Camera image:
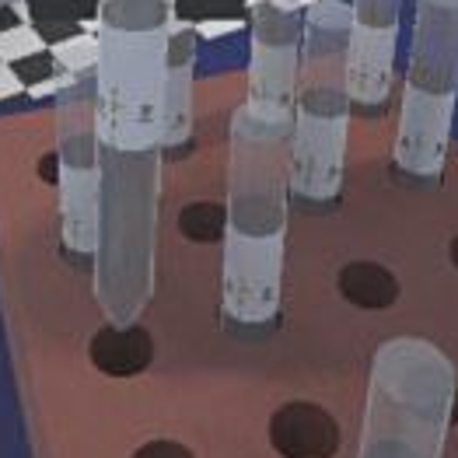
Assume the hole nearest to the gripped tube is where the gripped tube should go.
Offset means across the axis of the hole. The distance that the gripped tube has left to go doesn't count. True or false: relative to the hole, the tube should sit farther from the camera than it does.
True

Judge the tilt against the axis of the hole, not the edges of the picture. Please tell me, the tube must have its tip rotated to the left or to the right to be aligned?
To the right.

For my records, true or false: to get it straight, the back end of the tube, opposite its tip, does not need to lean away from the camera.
True

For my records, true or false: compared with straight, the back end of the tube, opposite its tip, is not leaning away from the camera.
False
